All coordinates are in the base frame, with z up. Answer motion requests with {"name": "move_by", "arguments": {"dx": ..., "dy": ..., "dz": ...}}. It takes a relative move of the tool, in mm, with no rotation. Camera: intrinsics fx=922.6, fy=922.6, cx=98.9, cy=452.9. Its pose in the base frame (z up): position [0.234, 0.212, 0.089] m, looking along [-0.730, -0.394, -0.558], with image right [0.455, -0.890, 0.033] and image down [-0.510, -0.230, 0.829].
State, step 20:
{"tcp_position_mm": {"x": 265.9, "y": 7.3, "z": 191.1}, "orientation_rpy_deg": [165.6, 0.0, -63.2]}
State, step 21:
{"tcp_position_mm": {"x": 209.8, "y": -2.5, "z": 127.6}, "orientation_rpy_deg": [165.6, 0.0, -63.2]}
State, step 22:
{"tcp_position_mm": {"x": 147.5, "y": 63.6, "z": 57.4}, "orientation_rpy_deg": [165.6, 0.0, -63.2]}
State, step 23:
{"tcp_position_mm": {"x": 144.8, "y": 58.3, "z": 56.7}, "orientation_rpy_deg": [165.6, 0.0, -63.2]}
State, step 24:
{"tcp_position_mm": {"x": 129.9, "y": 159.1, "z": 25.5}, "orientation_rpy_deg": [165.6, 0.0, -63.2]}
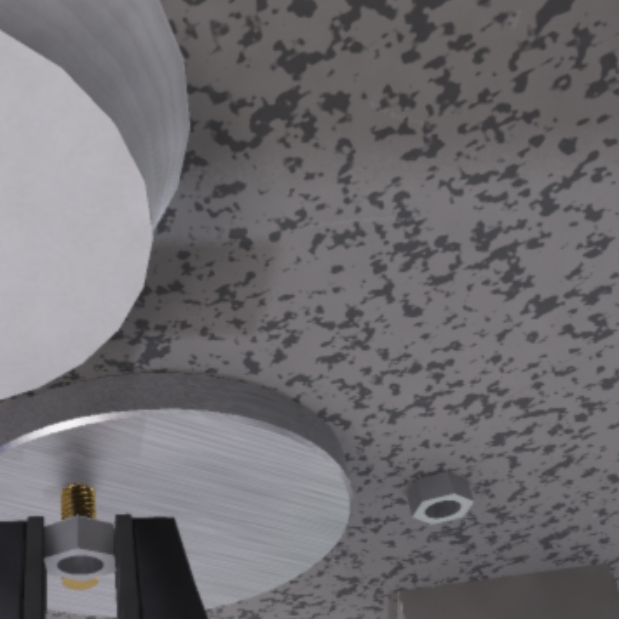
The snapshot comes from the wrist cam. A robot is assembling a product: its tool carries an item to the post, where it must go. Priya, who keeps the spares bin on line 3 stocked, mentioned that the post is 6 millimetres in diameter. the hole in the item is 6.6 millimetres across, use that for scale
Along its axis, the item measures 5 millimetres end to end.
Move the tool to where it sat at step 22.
{"name": "move_by", "arguments": {"dx": 17.6, "dy": -95.5, "dz": 31.9}}
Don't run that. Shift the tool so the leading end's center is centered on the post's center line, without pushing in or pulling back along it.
{"name": "move_by", "arguments": {"dx": -15.2, "dy": -7.5, "dz": 0.0}}
